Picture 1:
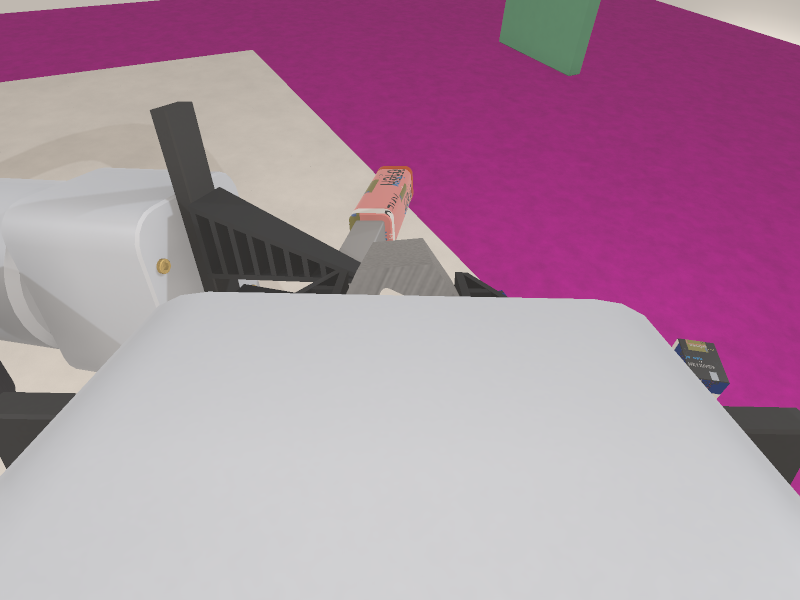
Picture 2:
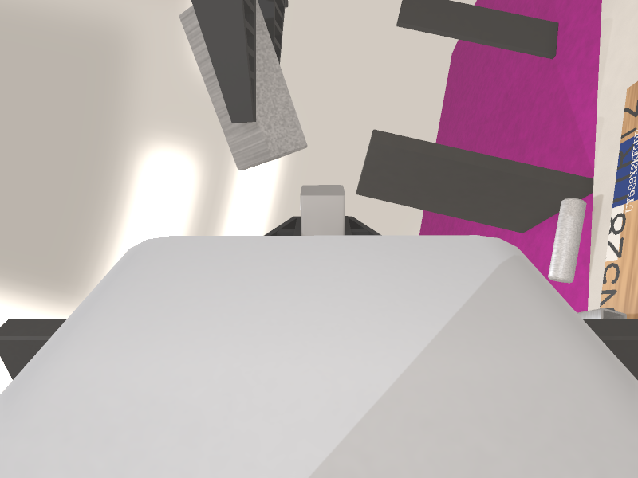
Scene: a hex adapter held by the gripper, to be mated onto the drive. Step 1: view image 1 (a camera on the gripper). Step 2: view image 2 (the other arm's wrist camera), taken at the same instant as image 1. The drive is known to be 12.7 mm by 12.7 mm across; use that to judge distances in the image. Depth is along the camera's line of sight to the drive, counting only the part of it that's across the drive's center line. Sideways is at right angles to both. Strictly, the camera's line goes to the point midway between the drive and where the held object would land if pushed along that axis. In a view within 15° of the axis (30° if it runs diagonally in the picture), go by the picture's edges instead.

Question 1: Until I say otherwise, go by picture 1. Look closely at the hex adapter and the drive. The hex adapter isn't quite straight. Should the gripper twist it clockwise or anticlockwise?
anticlockwise
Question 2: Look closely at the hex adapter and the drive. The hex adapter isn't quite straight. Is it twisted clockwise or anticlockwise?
clockwise
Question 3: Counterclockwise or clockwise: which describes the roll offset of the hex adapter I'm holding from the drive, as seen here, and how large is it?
Clockwise, 26.5°.
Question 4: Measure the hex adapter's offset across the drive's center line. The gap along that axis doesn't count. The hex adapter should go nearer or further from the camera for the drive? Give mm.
Further, 25.2 mm.
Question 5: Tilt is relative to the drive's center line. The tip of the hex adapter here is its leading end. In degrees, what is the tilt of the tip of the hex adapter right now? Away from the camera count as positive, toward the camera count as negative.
+21.0°
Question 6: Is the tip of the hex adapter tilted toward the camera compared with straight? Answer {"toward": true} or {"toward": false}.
{"toward": false}
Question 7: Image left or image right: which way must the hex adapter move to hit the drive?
Image left
